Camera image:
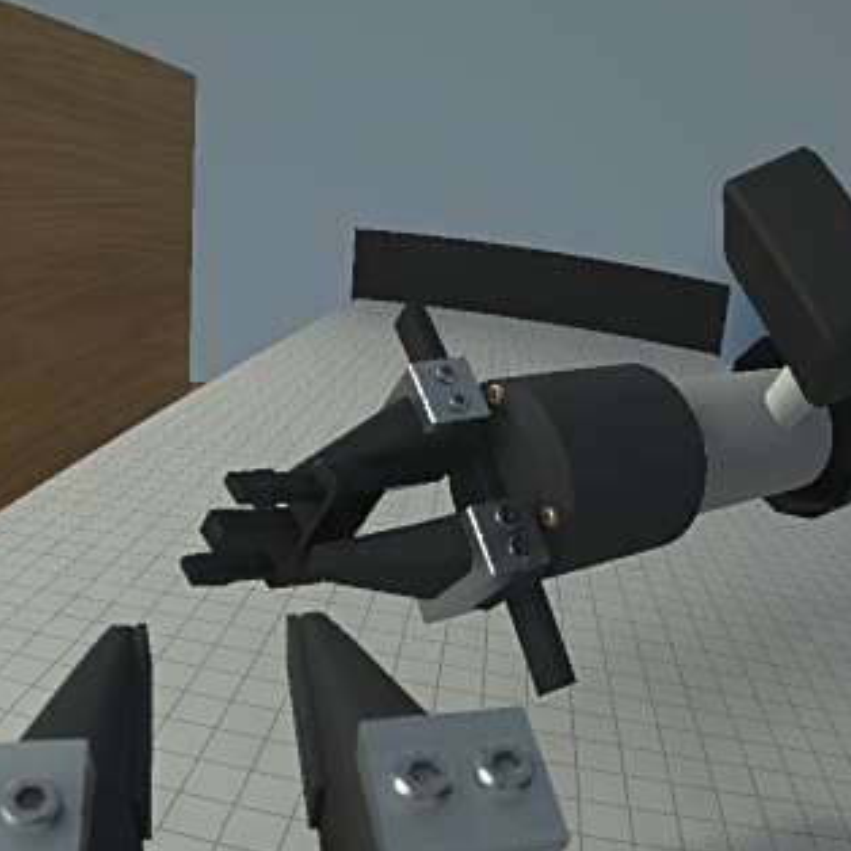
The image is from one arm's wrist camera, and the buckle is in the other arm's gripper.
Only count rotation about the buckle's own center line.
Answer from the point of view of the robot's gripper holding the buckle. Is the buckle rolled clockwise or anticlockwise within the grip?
clockwise

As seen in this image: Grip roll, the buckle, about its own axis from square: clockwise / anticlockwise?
anticlockwise

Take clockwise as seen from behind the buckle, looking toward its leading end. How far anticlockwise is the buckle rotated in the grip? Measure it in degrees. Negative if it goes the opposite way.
-19

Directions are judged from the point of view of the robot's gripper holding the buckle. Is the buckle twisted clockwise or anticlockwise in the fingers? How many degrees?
clockwise, 19°
